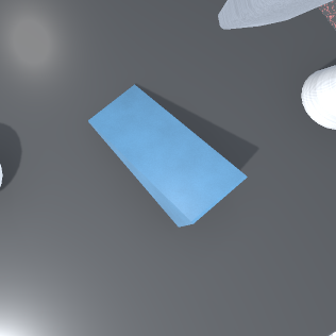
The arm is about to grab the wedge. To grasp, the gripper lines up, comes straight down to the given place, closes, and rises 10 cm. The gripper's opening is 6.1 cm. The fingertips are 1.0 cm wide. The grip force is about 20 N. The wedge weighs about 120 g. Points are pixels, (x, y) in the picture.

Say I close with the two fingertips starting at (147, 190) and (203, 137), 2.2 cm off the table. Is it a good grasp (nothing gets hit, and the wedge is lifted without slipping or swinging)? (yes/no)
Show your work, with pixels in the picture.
Way in: clear.
The fingers overlap it by 1.0 cm from their tips.
Width at the pads: 5.1 cm
Once gripped, the pads press on it head-on.
Weight: about 120 g
Center of mass: (172, 165), 0.2 cm horizontally from the middle of where it's gripped
The pads can hold that.
Answer: yes
